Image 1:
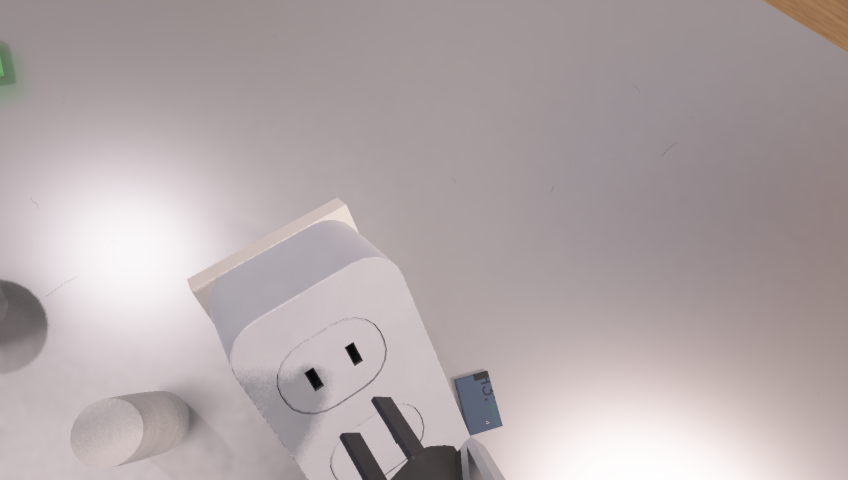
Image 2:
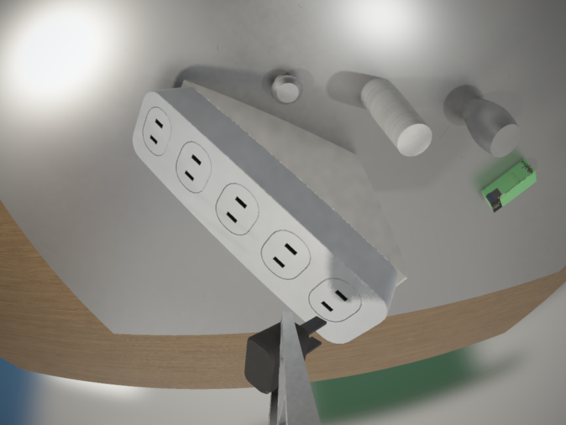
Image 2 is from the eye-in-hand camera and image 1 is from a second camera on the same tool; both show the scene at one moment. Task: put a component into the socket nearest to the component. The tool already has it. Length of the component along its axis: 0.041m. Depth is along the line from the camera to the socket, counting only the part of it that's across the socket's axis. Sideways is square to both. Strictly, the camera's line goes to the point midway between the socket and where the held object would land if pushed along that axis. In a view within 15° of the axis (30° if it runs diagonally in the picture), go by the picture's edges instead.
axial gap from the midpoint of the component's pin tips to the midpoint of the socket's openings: 23.3 mm
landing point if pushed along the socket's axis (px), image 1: (331, 365)
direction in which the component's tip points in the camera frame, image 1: [-0.54, -0.61, 0.58]
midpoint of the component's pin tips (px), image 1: (364, 415)
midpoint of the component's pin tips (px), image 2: (319, 330)
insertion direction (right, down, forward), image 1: [-0.48, -0.34, 0.81]
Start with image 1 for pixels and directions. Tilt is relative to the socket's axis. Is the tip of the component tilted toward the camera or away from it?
toward
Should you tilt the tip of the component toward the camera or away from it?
away
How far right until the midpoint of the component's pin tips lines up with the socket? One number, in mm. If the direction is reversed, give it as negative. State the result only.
0.5
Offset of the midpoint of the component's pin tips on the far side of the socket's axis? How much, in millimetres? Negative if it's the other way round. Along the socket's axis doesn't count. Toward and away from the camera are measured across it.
-0.9
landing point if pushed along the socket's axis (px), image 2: (335, 301)
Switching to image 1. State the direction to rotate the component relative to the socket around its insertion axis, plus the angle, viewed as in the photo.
clockwise, 34°
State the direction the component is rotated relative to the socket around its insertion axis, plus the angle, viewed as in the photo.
counterclockwise, 34°
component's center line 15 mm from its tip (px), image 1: (395, 467)
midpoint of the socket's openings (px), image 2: (334, 301)
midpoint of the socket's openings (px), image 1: (334, 366)
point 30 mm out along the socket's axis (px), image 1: (379, 433)
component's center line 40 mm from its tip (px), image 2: (258, 366)
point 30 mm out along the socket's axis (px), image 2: (311, 338)
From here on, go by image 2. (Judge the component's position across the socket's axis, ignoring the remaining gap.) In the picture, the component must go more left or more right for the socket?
More left
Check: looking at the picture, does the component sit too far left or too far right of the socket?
Too far right
